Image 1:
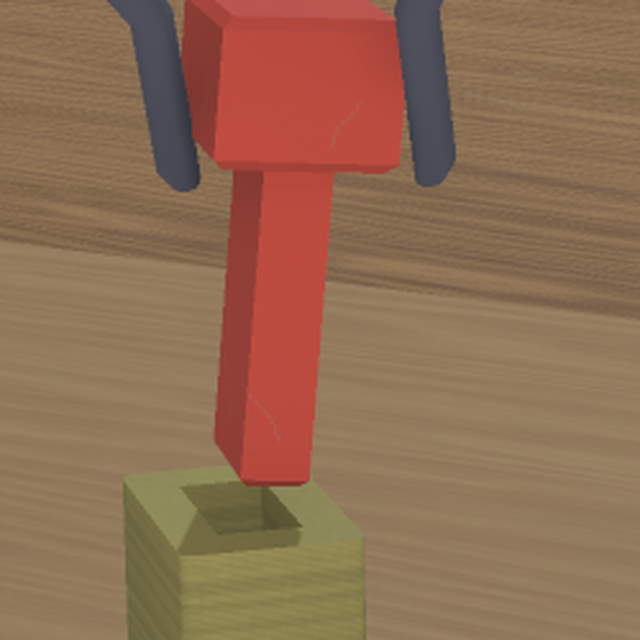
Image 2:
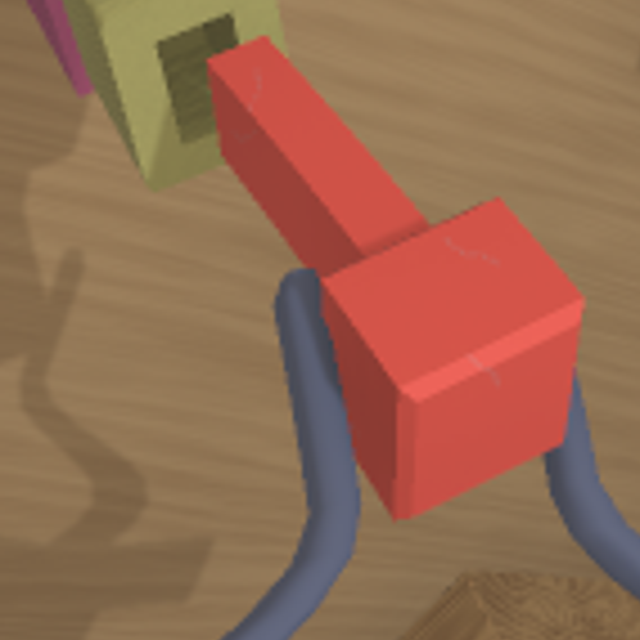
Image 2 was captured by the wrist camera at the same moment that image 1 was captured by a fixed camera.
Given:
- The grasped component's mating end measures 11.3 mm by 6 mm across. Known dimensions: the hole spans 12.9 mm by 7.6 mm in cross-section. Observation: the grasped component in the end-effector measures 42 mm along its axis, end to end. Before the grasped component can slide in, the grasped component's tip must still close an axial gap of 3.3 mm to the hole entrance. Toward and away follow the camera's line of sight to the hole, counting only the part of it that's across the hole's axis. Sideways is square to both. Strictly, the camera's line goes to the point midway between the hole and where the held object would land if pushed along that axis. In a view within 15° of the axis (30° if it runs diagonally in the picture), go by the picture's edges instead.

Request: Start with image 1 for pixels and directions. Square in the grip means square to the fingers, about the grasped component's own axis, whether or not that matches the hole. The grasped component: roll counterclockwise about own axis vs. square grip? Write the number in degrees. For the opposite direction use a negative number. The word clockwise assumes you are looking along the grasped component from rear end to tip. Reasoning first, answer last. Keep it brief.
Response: Across its tip, its midline runs from (234, 467) to (285, 469)
Square in the fingers, that would run from (234, 465) to (285, 471)
So it's rolled about 21° counterclockwise
Answer: +21

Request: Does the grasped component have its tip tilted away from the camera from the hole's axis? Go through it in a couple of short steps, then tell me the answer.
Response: Tip at (259, 468)
30 mm back along its center line: (285, 138)
If it were straight, that would be at (252, 140)
The difference has a component of 2.5 px away from the camera
At about 2.76 px/mm, that's 2.5 / 2.76 = 0.9 mm
Its rear end leans asin(0.9 / 30) = 2° that way, so its tip points toward the camera
Answer: no

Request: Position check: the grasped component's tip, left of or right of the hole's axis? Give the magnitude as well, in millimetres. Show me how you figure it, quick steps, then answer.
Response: Tip at (259, 468), hole at (239, 506)
Gap along the axis ≈ 3.3 mm
Pushed straight in, it lands at (260, 503)
Its miss has a component of 20.9 px right
Scale that way ≈ 11.44 px/mm
Offset = 20.9 / 11.44 = 1.8 mm
Answer: 1.8 mm right

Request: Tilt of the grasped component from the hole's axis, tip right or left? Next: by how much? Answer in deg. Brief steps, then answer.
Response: Tip at (259, 468)
30 mm back along its center line: (285, 138)
If it were straight, that would be at (252, 140)
The difference has a component of 32.9 px right
At about 11.73 px/mm, that's 32.9 / 11.73 = 2.8 mm
Its rear end leans asin(2.8 / 30) = 5° that way, so its tip points left
Answer: 5 degrees left
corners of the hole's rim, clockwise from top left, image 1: (178, 486), (261, 478), (303, 526), (217, 535)
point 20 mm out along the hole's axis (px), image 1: (234, 290)
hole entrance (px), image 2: (206, 80)
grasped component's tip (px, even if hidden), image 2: (239, 91)
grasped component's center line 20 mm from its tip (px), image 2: (351, 231)
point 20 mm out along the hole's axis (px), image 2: (294, 225)
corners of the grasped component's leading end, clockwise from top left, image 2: (210, 58), (254, 39), (266, 123), (223, 142)
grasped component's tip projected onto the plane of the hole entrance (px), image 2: (225, 70)

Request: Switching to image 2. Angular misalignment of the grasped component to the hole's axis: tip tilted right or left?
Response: left

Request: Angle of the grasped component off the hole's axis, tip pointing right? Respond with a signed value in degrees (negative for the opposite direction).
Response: -6
